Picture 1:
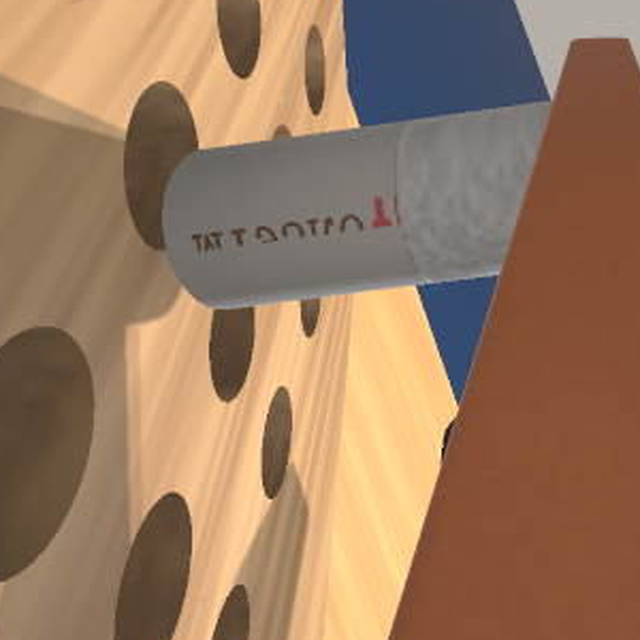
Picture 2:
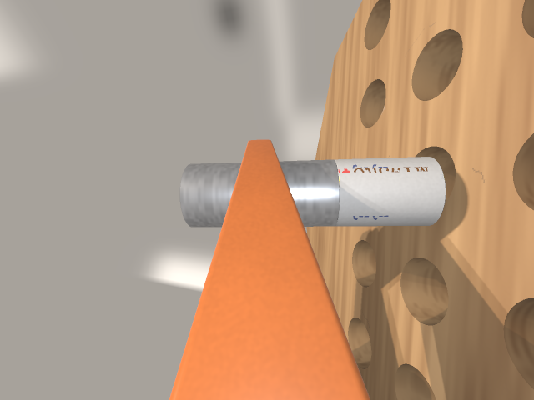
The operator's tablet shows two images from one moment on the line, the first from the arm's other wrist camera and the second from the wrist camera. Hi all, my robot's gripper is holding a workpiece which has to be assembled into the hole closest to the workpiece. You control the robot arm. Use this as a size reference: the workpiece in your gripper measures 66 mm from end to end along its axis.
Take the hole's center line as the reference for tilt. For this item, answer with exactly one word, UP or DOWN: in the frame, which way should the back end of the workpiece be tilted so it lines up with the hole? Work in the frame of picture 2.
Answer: UP
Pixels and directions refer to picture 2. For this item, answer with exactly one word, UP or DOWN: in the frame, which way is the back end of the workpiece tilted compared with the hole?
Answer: DOWN
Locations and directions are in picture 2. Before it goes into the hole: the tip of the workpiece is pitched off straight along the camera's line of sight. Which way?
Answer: Toward the lens
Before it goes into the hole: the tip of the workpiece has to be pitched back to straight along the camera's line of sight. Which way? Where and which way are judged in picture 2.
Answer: Away from the lens
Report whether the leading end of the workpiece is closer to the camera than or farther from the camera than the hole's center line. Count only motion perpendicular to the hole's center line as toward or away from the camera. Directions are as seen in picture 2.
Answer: Closer
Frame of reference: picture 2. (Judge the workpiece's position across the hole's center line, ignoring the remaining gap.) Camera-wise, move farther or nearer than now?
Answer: Farther
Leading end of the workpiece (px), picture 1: (216, 229)
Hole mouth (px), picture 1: (166, 166)
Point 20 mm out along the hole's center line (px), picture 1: (356, 170)
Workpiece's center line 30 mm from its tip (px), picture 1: (474, 194)
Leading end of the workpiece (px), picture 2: (428, 191)
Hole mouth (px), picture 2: (428, 178)
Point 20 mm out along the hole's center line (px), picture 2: (364, 174)
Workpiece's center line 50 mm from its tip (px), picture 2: (242, 194)
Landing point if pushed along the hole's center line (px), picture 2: (443, 192)
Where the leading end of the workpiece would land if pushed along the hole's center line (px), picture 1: (170, 229)
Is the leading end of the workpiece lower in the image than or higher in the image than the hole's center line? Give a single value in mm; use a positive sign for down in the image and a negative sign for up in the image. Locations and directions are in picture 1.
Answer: 7.0
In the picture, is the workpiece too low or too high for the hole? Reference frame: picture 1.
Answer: It's too low in the picture.
